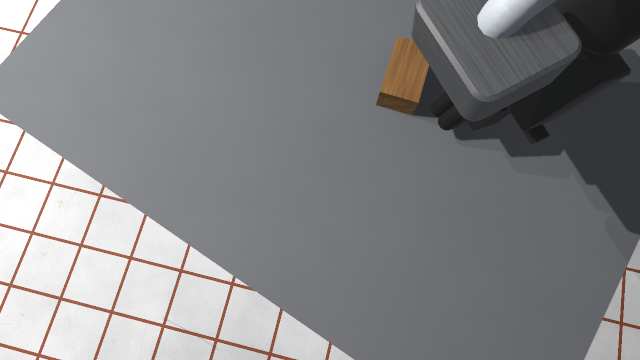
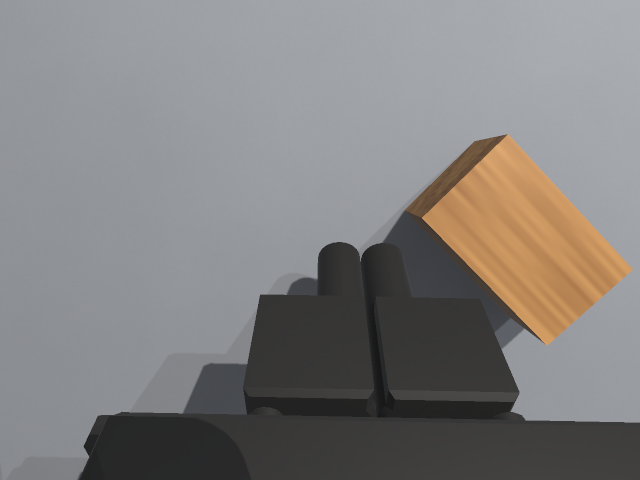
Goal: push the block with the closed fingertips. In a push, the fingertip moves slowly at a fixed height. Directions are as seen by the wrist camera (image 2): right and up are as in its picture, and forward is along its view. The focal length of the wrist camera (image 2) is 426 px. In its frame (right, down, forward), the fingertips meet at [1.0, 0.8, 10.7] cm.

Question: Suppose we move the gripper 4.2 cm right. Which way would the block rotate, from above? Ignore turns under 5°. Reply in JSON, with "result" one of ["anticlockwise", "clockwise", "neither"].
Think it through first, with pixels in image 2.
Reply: The push goes from [358, 271] to [525, 270].
In image 2, it goes mostly right.
The center of mass is at [508, 237].
The push's line passes below the center of mass.
Pushing right, below the center of mass, turns it counterclockwise.
Answer: {"result": "anticlockwise"}

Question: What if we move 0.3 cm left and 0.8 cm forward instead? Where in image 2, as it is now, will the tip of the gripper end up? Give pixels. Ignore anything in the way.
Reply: [346, 269]

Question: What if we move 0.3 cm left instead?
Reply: [347, 271]
